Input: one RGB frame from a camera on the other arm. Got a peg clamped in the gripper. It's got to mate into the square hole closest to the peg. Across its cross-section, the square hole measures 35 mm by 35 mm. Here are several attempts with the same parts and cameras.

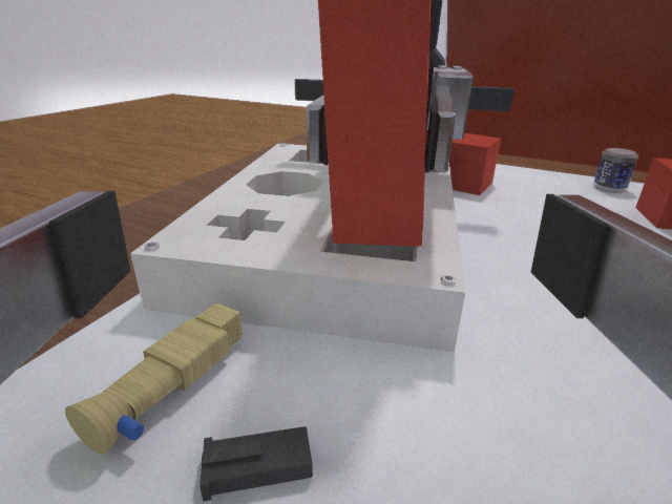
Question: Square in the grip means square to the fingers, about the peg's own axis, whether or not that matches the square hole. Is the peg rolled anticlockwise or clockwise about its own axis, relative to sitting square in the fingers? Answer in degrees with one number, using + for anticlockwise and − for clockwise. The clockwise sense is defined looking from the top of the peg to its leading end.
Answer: -0.4
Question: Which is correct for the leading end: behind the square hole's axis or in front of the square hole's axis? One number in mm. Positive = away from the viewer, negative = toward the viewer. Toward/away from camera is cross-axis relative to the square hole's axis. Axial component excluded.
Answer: +1
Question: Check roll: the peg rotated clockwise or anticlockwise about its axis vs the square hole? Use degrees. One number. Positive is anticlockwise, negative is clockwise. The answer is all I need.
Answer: -0.4
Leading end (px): (381, 228)
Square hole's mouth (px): (373, 236)
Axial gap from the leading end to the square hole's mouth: 4 mm

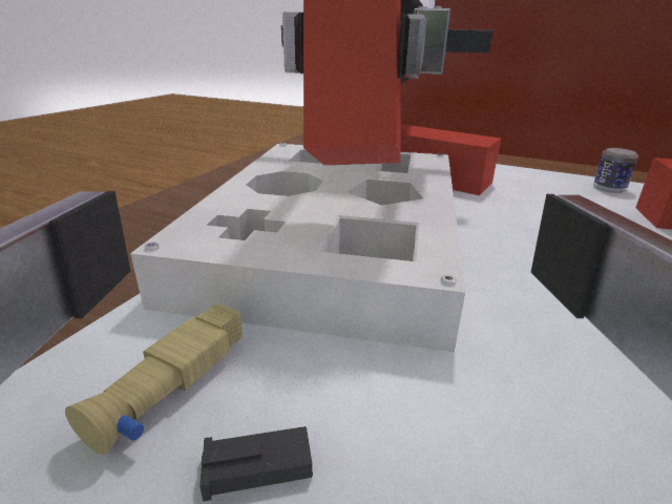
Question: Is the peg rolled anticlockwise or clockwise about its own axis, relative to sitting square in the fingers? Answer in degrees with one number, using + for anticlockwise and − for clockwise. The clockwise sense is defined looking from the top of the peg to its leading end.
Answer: -1.4
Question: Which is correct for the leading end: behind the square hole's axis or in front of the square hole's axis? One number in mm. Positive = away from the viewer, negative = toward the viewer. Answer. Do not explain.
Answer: +7
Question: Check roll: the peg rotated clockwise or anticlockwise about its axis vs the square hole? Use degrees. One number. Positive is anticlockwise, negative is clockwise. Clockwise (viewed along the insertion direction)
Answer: 0.0
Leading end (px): (355, 156)
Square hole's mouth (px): (373, 236)
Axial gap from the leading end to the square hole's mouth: 32 mm

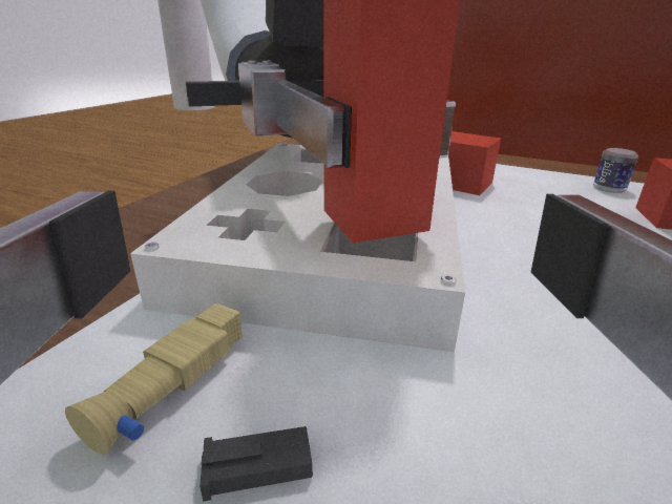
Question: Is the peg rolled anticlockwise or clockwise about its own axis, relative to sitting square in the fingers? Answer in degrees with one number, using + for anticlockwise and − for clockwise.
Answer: 0.0
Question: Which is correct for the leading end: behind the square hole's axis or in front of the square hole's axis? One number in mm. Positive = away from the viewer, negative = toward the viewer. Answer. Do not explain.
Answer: +5
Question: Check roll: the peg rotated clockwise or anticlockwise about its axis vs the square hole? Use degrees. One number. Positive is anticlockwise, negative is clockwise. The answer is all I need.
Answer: +31.7
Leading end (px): (374, 220)
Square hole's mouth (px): (373, 236)
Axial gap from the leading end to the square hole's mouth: 5 mm

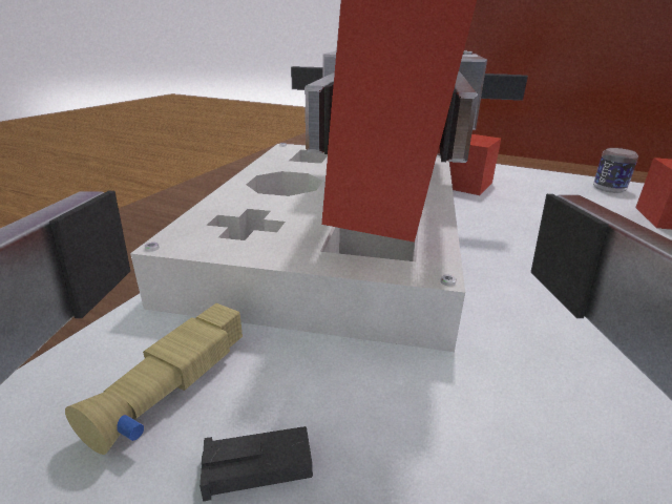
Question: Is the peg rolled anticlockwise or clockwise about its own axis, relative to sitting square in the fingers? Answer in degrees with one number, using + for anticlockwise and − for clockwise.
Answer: -0.5
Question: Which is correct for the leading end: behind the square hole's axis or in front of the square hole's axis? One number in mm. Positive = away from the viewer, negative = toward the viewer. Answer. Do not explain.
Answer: -7
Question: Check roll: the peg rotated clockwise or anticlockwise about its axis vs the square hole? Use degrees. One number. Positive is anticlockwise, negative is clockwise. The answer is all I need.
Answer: +0.7
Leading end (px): (373, 208)
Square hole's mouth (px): (373, 236)
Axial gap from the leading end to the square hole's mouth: 15 mm

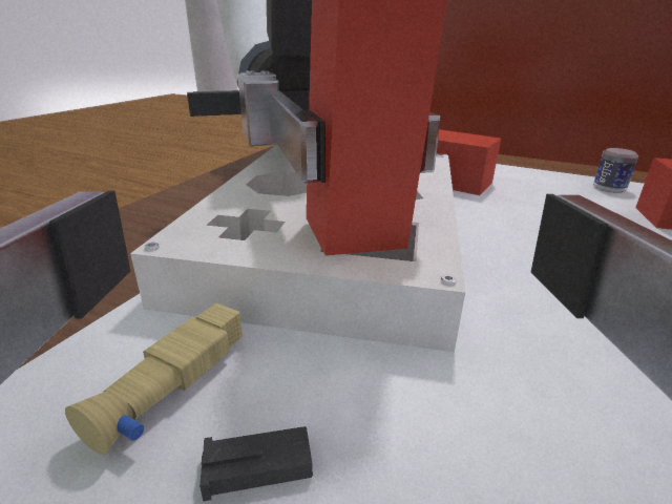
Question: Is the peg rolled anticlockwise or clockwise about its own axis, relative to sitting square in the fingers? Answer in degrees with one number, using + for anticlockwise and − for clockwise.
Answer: 0.0
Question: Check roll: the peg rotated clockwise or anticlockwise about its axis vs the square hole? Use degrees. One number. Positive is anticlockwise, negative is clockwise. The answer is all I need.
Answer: +27.2
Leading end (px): (354, 232)
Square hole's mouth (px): (373, 236)
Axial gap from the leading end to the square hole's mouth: 1 mm
